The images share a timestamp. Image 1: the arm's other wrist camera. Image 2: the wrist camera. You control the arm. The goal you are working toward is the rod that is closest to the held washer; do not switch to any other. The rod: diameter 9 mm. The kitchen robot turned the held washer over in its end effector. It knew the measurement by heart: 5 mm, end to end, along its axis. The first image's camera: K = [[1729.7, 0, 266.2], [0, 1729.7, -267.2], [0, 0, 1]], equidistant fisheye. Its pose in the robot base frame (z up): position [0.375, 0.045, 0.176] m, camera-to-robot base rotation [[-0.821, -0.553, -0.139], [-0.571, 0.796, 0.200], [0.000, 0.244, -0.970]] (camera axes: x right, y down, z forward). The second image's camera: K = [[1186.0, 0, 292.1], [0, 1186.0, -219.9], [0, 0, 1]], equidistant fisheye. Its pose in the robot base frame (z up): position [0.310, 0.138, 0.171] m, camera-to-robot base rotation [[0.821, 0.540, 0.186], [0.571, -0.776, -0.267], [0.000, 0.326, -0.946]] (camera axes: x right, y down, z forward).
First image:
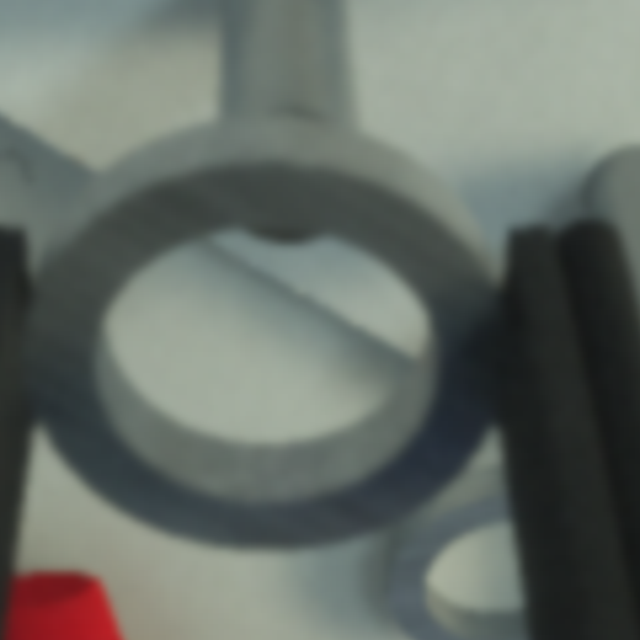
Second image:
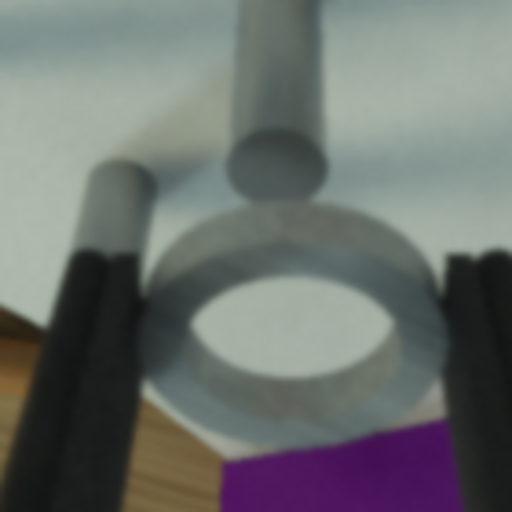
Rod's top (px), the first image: (290, 179)
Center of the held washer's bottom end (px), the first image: (266, 316)
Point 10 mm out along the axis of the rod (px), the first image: (292, 269)
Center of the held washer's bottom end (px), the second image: (292, 309)
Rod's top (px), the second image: (276, 169)
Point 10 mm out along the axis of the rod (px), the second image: (275, 243)
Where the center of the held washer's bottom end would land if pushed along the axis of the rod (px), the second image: (292, 180)
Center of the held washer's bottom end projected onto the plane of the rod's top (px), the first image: (266, 160)

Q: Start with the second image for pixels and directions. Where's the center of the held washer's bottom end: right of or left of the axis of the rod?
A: Right

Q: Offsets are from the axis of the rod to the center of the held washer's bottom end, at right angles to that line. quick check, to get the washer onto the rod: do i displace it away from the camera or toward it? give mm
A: toward the camera, 1 mm

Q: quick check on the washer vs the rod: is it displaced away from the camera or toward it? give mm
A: away from the camera, 1 mm
